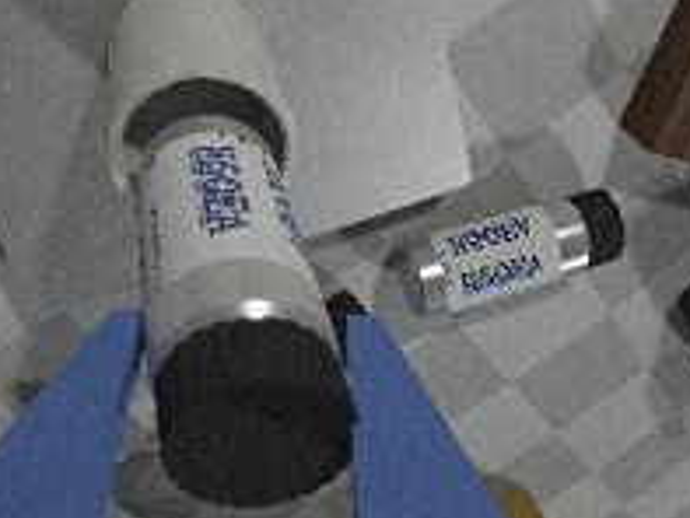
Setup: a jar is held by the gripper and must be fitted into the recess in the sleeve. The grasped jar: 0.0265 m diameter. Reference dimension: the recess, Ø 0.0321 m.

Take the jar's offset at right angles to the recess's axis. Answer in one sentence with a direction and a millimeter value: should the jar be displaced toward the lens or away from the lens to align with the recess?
It should be displaced 1.7 mm toward the lens.
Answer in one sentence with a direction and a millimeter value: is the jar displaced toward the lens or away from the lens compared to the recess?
It is displaced 1.7 mm away from the lens.
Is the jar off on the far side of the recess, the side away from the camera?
Yes
